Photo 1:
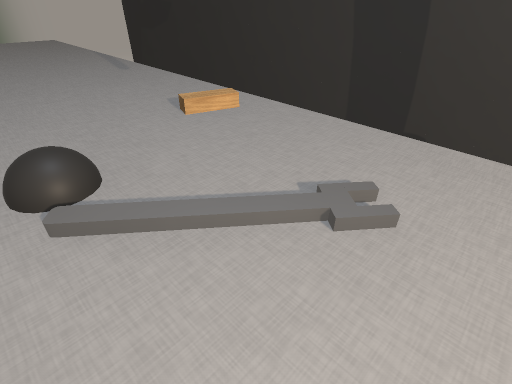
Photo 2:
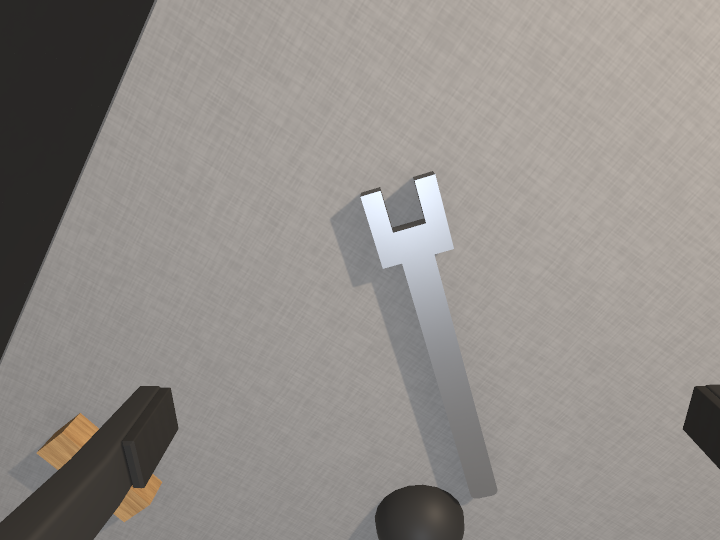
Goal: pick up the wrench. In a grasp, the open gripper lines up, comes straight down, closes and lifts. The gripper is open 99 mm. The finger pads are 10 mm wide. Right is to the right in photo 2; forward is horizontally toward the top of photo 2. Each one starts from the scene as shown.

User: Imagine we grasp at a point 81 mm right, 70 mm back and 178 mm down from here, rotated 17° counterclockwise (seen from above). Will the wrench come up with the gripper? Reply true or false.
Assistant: false

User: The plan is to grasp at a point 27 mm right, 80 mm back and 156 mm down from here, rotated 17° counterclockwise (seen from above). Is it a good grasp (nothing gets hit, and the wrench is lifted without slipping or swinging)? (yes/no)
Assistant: no

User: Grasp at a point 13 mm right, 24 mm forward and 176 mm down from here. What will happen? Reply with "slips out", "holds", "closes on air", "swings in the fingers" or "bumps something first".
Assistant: closes on air
